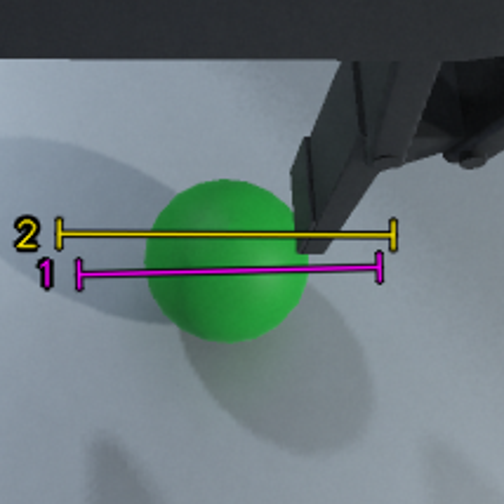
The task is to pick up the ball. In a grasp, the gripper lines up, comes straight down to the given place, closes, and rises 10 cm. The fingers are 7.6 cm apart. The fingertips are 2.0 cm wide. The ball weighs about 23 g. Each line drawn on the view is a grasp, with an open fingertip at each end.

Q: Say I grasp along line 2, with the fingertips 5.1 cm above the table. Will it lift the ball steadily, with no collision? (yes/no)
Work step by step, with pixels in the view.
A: Open fingertips: (59, 233) and (393, 235)
Way in: clear.
Between the pads: nothing. They close 1.0 cm short of it.
Answer: no
